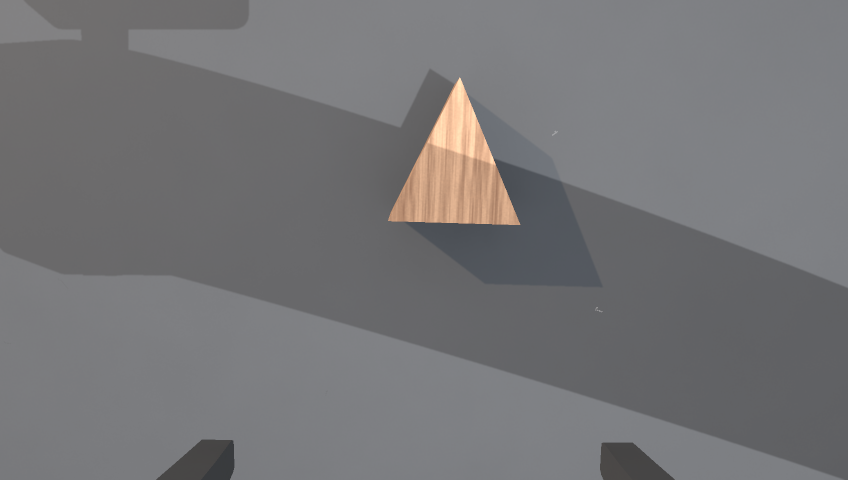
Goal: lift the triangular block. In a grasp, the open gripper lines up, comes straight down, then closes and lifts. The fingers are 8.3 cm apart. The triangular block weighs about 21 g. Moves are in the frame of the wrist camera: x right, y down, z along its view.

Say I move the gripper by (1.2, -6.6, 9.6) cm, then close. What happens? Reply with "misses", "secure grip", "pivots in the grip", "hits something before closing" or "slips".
secure grip
